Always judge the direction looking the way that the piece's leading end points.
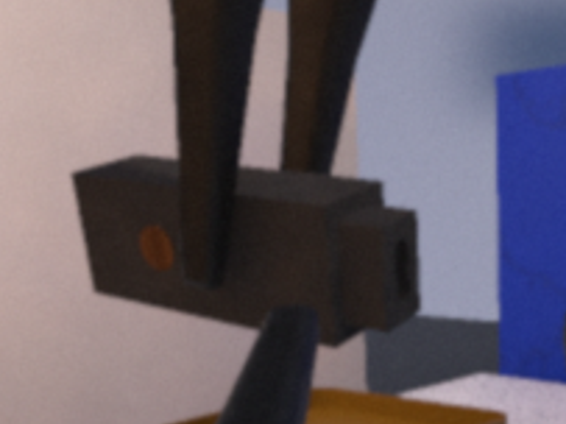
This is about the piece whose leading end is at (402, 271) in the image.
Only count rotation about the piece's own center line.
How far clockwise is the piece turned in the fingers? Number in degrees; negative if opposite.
+13

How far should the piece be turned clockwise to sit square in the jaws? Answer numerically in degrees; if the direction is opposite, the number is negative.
-13
